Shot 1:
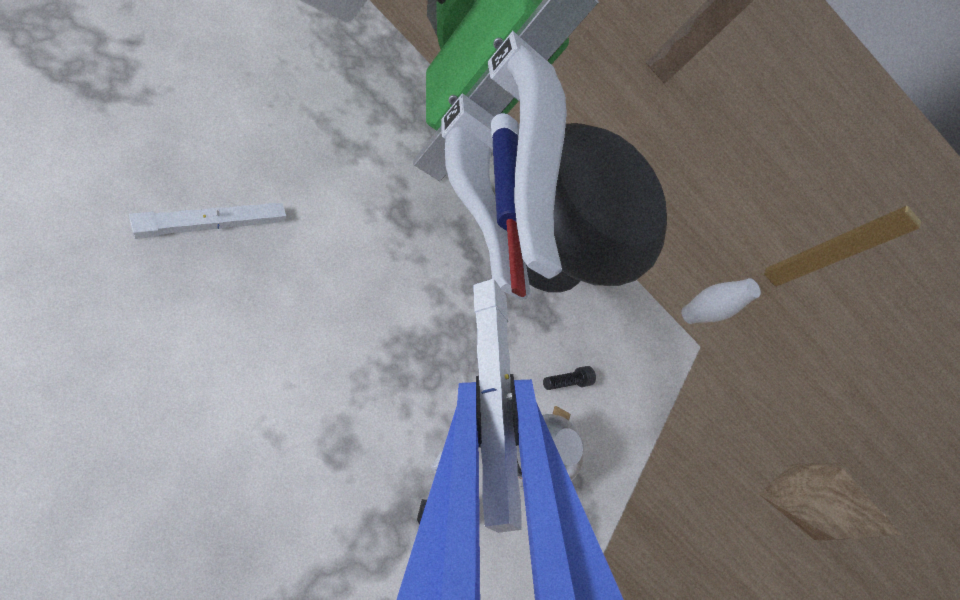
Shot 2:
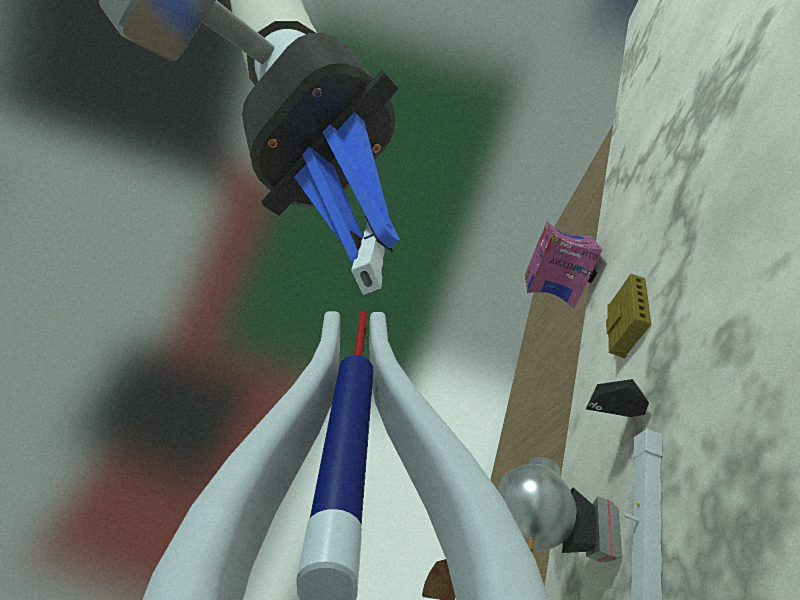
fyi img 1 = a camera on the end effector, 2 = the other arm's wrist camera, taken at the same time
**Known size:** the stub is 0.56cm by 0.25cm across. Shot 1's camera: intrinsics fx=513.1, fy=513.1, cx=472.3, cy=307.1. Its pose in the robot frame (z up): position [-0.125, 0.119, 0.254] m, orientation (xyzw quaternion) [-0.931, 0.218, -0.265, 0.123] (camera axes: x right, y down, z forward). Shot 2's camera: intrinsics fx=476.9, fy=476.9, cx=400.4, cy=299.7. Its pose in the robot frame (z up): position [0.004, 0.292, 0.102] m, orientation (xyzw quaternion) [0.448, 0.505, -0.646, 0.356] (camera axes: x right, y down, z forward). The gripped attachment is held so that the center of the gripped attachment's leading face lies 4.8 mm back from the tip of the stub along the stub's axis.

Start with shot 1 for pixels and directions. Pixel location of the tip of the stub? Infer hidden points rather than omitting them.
(518, 292)
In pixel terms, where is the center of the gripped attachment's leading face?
(490, 290)
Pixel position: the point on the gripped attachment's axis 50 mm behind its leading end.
(499, 451)
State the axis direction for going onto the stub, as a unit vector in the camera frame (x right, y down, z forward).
[-0.01, -0.80, 0.60]
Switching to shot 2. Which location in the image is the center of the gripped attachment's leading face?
(366, 279)
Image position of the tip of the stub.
(363, 318)
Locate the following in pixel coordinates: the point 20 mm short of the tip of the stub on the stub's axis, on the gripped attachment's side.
(367, 292)
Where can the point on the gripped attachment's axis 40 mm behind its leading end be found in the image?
(373, 243)
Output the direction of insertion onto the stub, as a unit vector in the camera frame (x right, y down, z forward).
[0.01, 0.44, -0.90]
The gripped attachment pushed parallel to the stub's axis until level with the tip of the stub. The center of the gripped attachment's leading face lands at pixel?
(365, 285)
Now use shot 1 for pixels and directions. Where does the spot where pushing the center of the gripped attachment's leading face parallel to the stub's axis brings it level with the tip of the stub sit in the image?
(489, 278)
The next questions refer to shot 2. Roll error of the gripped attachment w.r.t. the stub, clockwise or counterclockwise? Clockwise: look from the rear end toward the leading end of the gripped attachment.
Clockwise
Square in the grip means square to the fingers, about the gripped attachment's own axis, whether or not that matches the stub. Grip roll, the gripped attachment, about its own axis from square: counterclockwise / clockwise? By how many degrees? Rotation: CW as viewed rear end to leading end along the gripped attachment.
Counterclockwise, 22 deg
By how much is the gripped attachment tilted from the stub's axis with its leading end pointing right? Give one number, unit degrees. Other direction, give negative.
-1
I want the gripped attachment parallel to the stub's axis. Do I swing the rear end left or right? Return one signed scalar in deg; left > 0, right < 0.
1
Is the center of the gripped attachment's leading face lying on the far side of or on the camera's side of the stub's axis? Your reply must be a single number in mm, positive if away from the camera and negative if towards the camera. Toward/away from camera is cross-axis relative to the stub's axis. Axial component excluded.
-12.1
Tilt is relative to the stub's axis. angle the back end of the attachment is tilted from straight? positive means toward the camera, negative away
-2°
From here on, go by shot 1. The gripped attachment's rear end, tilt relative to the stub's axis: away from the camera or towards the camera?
Away
